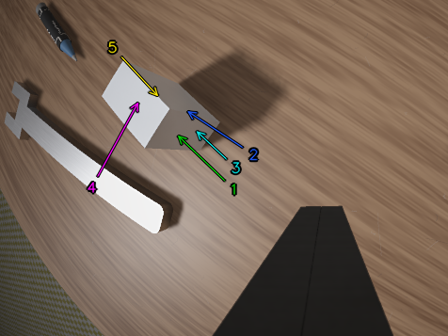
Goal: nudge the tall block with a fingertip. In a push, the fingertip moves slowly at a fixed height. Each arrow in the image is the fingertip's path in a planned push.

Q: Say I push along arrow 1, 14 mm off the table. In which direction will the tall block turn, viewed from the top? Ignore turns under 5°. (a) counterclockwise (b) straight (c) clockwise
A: c
